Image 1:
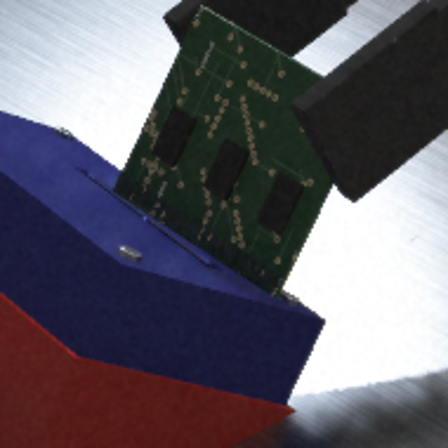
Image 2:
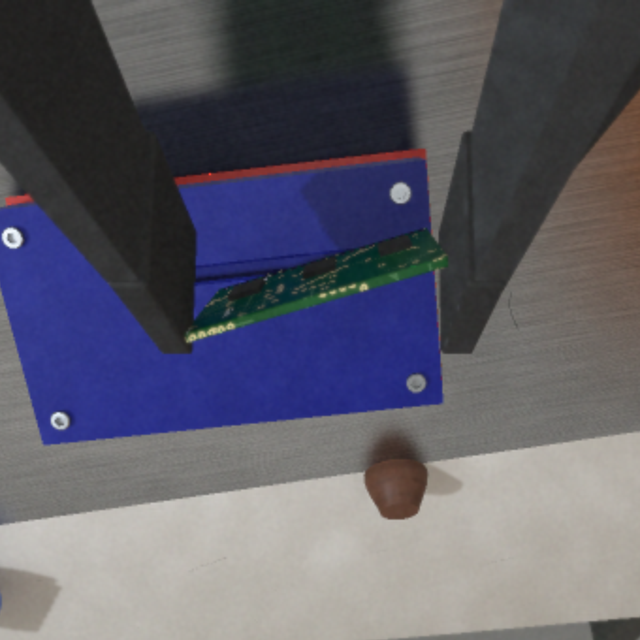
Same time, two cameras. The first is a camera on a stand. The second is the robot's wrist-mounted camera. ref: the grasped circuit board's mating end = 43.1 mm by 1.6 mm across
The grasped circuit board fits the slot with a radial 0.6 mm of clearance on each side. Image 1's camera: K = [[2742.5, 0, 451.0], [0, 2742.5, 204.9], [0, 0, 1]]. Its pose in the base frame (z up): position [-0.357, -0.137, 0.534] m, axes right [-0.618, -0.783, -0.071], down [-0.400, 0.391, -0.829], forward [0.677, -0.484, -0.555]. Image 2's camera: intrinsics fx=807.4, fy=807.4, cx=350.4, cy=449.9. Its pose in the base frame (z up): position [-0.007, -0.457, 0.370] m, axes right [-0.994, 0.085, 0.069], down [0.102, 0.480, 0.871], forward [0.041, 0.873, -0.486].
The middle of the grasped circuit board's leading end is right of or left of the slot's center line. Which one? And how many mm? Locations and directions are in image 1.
right, 10 mm
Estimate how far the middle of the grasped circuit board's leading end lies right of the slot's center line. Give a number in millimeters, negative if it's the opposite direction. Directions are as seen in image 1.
10
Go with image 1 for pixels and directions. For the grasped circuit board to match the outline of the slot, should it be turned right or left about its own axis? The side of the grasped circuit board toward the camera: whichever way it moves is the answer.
left
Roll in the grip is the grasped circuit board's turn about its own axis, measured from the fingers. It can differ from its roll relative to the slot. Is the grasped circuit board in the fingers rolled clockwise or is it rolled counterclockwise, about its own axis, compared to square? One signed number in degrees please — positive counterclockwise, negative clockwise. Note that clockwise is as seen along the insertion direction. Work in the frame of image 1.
16.3
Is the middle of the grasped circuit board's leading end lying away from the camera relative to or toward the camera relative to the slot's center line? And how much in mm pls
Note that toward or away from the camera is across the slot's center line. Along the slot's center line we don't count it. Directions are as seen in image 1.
toward, 11 mm
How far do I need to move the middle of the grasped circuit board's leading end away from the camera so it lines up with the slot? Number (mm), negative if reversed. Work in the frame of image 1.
11
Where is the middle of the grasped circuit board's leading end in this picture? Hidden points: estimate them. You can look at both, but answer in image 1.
(193, 243)
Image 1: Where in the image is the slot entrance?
(146, 217)
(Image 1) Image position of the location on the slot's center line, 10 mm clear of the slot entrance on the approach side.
(169, 168)
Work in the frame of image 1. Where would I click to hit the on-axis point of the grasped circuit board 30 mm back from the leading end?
(265, 93)
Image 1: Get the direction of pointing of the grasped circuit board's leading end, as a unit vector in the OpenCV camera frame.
[-0.44, 0.89, 0.13]
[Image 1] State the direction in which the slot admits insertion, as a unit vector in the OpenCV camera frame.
[-0.44, 0.89, 0.13]
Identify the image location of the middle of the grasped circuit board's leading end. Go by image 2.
(322, 262)
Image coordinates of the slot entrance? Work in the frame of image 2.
(251, 269)
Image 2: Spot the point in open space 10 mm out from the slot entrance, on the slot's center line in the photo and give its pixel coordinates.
(245, 278)
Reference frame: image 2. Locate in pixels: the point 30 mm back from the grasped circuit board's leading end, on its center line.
(316, 291)
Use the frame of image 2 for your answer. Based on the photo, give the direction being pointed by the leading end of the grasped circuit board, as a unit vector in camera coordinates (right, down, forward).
[0.00, -0.37, 0.93]
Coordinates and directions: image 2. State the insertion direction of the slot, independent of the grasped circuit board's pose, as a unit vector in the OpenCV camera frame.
[0.00, -0.37, 0.93]
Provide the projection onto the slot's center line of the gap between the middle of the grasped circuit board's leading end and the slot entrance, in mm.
1 mm
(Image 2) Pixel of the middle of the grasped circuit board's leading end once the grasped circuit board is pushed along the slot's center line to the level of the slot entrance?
(322, 261)
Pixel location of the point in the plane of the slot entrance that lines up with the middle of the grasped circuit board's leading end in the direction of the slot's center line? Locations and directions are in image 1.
(190, 250)
